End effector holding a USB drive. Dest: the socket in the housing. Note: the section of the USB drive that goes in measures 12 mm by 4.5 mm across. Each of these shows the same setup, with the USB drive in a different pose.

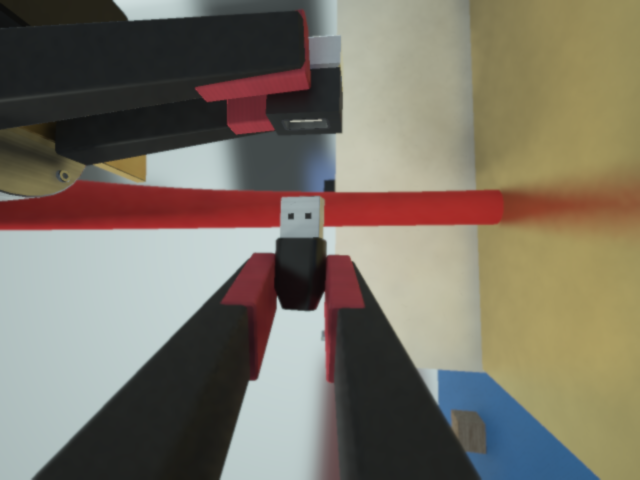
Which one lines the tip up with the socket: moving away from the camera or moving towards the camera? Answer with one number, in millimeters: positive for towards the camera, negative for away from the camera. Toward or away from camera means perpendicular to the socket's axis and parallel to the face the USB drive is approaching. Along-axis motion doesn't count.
0
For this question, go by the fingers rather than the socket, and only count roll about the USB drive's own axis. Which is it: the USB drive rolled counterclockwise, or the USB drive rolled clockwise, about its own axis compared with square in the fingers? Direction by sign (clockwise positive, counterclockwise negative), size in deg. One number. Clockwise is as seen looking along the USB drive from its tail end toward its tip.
-17
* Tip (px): (302, 198)
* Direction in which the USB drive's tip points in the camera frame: [0.03, -1.00, 0.09]
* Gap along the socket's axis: 23 mm

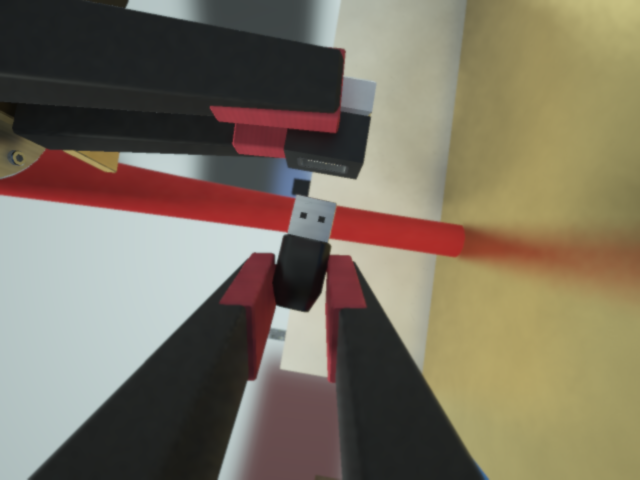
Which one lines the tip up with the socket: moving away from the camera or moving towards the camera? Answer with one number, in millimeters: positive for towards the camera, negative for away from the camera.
5
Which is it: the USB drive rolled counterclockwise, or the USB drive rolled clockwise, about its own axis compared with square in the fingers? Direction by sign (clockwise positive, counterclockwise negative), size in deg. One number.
0
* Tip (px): (316, 200)
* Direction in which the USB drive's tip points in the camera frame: [0.22, -0.97, 0.10]
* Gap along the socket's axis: 9 mm

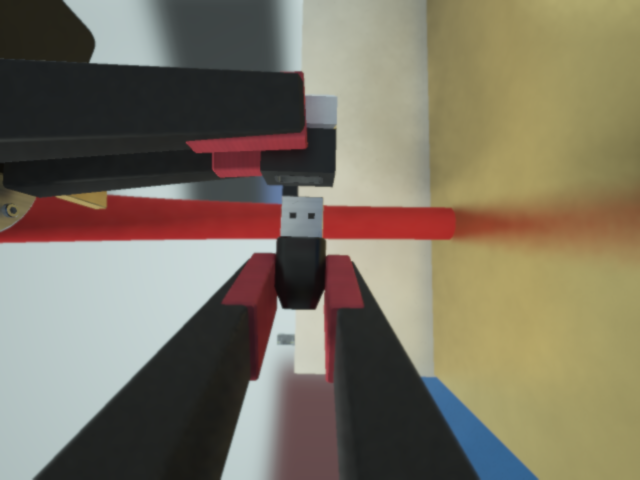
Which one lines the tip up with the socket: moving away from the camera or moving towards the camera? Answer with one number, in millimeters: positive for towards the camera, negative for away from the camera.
-1
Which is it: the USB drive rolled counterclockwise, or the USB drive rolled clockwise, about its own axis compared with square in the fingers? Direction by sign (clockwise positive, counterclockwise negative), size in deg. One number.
0
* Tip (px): (303, 198)
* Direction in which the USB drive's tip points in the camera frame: [0.03, -0.99, 0.12]
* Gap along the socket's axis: 6 mm

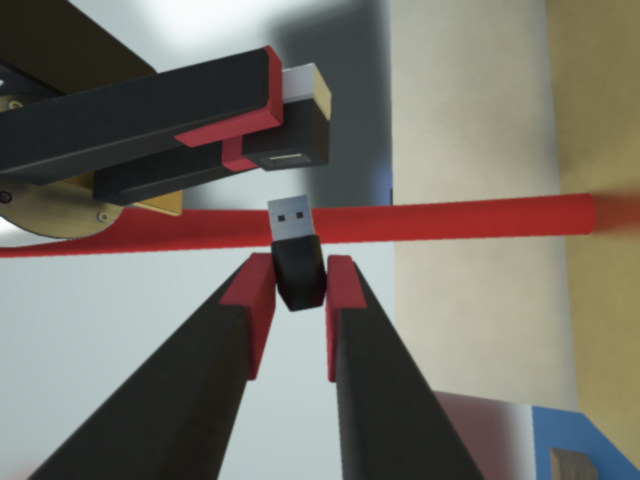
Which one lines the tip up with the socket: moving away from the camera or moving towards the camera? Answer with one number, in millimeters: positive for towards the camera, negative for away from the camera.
4
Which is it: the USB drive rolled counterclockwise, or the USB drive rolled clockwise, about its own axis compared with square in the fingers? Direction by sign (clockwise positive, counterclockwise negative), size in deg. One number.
0
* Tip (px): (288, 199)
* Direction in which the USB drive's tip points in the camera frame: [-0.18, -0.98, 0.11]
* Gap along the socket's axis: 10 mm

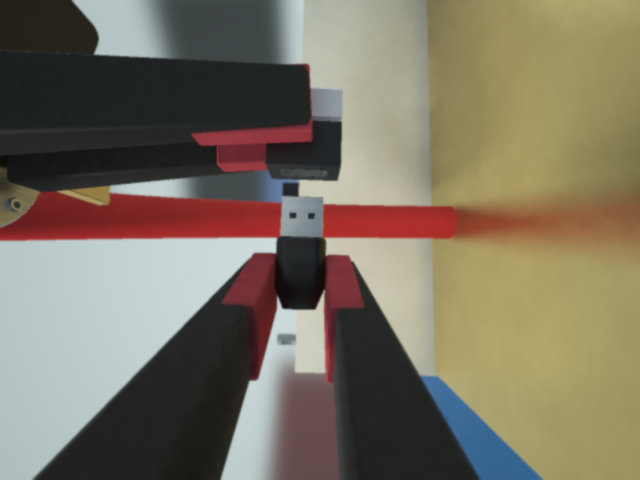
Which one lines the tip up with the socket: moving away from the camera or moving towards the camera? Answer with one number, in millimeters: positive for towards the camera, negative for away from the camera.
0
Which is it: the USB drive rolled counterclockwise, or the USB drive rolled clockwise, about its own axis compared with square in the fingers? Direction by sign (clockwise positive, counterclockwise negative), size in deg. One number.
0
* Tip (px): (303, 198)
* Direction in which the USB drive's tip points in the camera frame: [0.03, -0.99, 0.12]
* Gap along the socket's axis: 8 mm

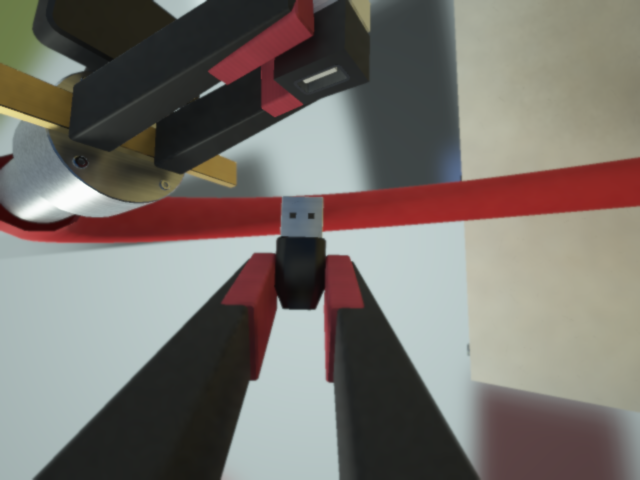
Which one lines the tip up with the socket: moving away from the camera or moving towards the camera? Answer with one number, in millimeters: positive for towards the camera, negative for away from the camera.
14
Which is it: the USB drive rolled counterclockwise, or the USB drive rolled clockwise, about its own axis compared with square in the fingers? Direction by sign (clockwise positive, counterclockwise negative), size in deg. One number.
0
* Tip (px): (303, 198)
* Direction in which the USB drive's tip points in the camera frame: [0.03, -0.99, 0.11]
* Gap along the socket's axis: 28 mm

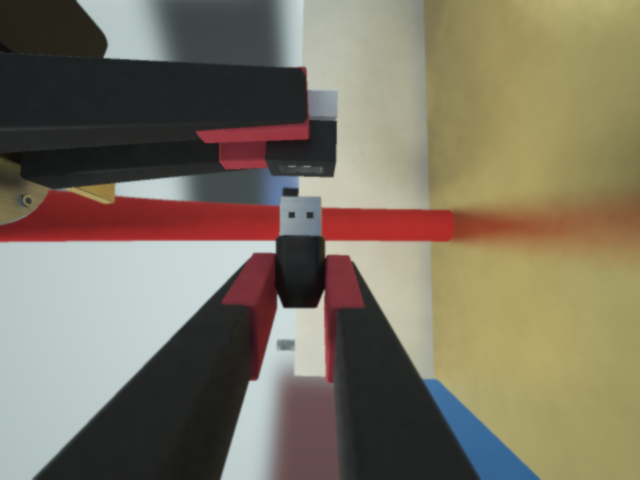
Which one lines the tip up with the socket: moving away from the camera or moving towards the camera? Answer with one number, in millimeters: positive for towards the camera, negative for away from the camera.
-4
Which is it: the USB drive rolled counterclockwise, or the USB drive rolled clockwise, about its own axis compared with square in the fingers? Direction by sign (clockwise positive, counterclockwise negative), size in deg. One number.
3
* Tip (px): (300, 198)
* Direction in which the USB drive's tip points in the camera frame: [0.00, -0.99, 0.16]
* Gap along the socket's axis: 11 mm

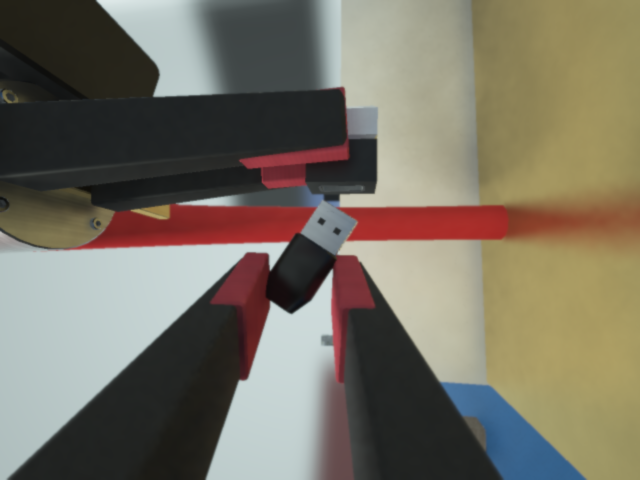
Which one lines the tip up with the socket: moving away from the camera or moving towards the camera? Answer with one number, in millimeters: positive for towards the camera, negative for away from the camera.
-5
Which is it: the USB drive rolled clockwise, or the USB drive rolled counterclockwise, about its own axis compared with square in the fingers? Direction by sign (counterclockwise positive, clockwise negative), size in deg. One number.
5
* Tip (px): (340, 211)
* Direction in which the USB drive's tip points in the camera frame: [0.55, -0.83, 0.09]
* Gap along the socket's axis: 9 mm
